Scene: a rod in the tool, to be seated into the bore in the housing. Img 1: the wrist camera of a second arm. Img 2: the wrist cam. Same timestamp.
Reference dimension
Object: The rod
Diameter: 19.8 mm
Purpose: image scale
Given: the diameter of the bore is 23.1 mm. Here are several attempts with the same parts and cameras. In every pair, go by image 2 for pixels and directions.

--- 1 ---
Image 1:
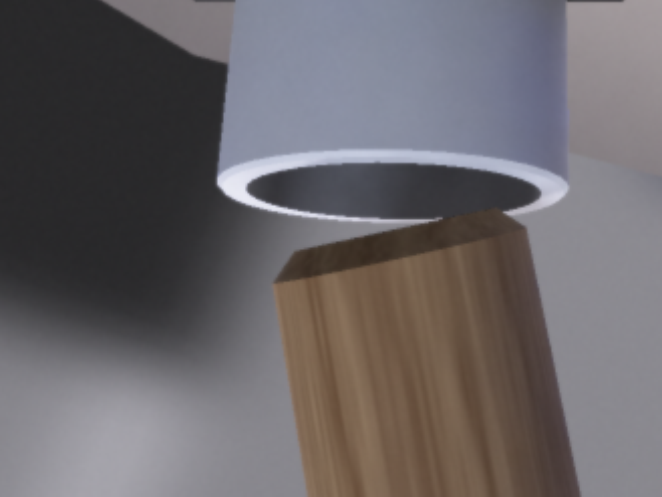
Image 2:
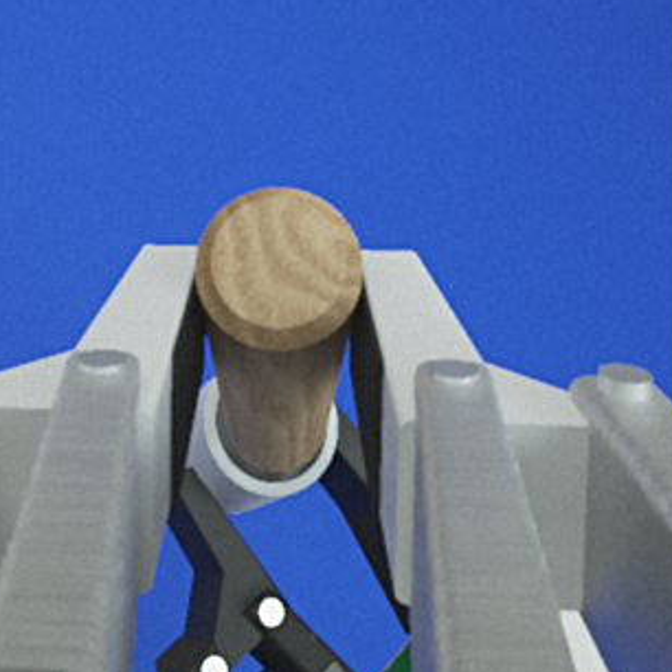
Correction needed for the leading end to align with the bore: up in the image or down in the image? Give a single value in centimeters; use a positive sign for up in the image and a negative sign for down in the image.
0.03
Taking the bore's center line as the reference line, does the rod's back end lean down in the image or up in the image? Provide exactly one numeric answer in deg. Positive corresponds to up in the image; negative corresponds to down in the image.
1
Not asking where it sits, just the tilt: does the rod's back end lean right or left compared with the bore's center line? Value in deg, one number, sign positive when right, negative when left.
-16
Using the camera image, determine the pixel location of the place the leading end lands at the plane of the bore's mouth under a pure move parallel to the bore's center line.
[272, 422]

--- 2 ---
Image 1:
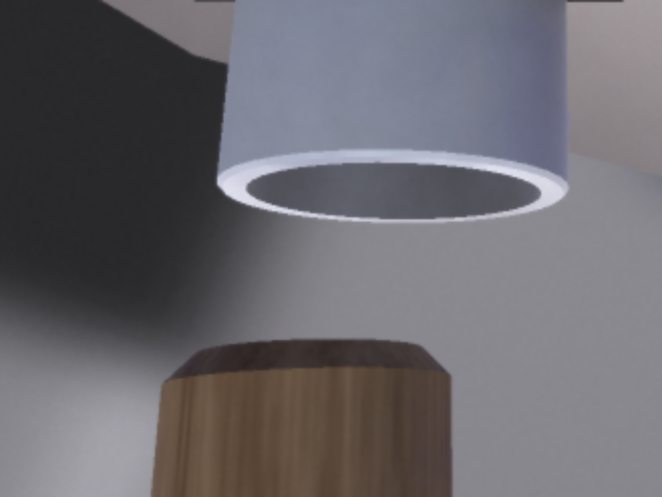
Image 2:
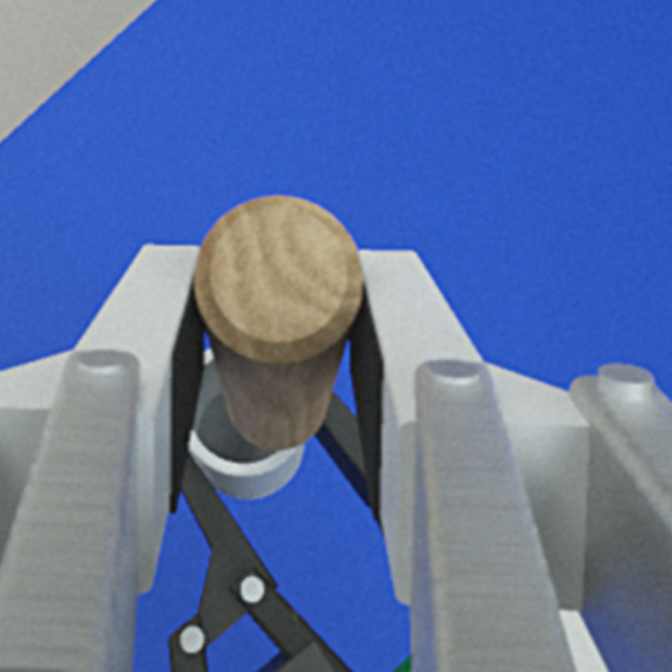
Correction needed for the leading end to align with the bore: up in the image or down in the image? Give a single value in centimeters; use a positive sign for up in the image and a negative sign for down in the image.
0.12
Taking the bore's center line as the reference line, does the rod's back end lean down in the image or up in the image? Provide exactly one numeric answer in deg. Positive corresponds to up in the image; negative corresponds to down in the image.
-3
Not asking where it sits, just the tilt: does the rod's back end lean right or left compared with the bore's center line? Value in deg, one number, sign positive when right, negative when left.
0
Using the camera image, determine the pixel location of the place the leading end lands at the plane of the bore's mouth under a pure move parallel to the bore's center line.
[276, 411]
